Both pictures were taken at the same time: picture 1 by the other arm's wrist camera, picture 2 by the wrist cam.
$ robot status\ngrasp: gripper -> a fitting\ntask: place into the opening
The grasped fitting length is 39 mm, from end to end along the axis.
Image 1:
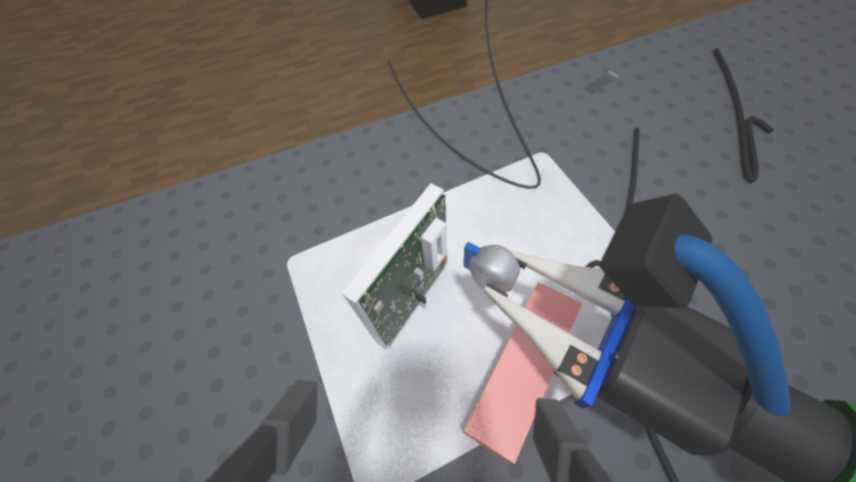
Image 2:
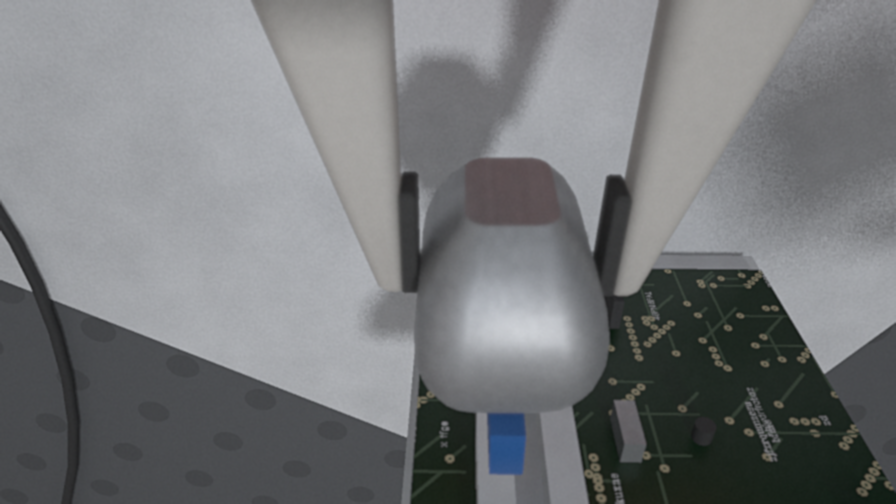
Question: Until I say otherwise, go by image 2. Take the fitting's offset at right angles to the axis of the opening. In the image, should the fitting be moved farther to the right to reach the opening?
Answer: Yes
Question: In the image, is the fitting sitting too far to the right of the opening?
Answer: No
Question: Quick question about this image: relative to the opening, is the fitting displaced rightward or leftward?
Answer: It's displaced leftward.
